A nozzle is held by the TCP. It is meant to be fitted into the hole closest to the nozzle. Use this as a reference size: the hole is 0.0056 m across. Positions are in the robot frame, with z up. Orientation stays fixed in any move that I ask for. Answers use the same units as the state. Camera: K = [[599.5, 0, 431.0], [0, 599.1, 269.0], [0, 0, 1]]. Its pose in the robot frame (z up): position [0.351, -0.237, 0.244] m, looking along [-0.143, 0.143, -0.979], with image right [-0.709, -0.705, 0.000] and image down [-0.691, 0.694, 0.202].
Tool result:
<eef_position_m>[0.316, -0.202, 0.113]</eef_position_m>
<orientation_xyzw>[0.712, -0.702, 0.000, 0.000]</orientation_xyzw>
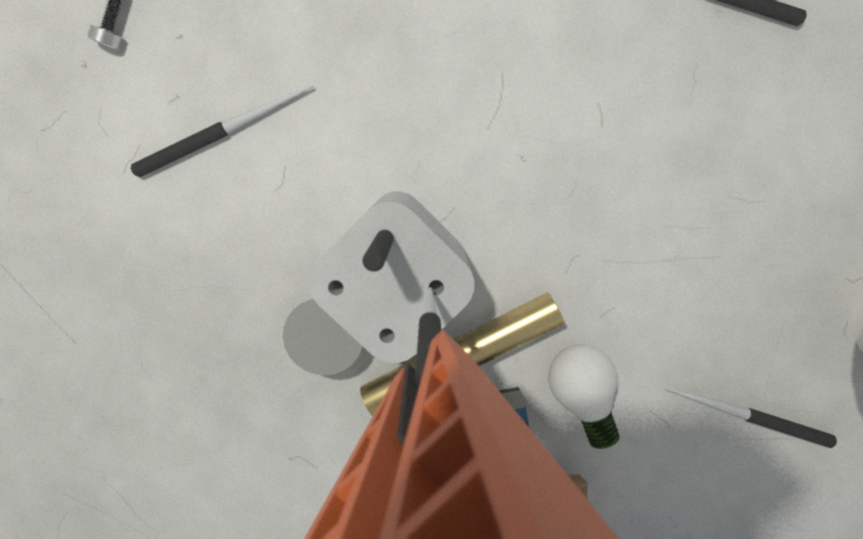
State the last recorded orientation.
[0.712, -0.702, 0.000, 0.000]
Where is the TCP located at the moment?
[0.316, -0.202, 0.113]
